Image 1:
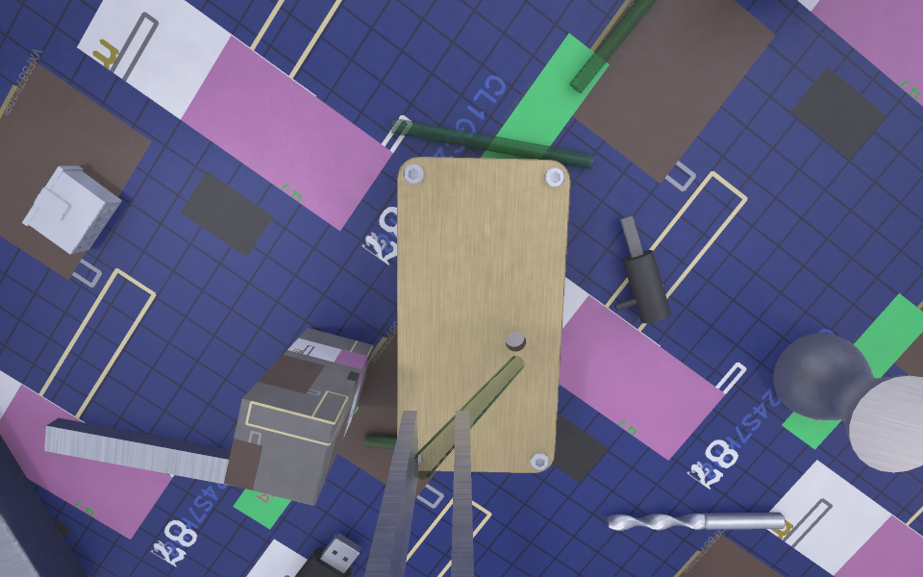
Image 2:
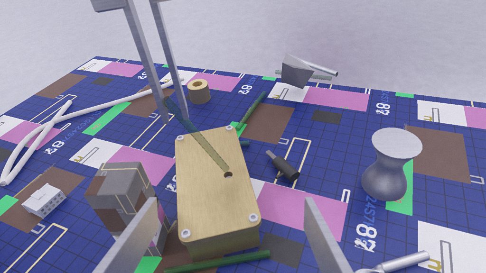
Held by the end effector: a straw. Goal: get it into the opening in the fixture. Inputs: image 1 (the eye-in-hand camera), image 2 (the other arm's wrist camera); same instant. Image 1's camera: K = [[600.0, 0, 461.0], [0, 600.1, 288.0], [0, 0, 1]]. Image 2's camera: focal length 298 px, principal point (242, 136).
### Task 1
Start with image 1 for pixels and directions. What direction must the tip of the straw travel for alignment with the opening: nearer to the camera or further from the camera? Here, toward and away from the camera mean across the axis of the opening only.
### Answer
Nearer

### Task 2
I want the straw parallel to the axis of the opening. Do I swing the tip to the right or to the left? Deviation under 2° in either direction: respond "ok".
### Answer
Left

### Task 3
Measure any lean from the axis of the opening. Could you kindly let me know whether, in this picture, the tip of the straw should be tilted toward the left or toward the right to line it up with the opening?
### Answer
The tip should be tilted toward the left.

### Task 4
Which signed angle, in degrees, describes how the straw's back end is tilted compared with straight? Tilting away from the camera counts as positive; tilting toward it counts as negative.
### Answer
-6°
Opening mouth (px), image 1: (515, 341)
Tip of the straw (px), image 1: (516, 363)
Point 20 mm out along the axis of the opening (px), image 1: (521, 360)
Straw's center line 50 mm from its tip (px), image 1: (460, 424)
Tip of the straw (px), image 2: (226, 169)
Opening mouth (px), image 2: (228, 174)
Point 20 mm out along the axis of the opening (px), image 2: (224, 156)
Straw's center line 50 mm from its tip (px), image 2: (188, 125)
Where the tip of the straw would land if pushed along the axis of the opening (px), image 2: (228, 178)
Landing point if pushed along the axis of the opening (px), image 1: (513, 353)

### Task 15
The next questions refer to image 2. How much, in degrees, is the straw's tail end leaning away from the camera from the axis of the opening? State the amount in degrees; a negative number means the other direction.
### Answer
0

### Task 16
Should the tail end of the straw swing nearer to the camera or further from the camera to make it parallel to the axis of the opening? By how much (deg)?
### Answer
0°
